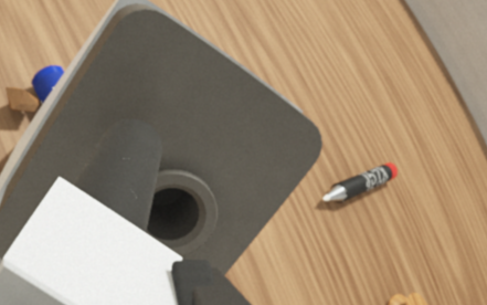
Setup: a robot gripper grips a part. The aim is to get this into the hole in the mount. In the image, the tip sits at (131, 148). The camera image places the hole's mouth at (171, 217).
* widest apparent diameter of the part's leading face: 62 px
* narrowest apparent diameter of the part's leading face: 58 px
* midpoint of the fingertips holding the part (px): (64, 294)
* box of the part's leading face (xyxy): [101, 118, 162, 177]
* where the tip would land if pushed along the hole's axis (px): (129, 139)
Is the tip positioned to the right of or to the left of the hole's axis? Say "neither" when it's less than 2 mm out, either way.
left
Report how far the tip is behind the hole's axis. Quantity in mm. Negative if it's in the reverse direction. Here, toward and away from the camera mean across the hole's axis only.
-29.9
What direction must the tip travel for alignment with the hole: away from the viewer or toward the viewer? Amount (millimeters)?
away, 29.9 mm
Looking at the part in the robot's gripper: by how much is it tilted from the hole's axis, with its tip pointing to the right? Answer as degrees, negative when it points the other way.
9
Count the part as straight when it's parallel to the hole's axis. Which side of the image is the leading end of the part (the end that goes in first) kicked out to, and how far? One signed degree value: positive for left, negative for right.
-9°
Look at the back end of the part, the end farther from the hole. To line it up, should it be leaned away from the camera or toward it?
Away
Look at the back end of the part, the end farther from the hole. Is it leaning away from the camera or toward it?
Toward it
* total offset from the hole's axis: 30.5 mm
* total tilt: 10°
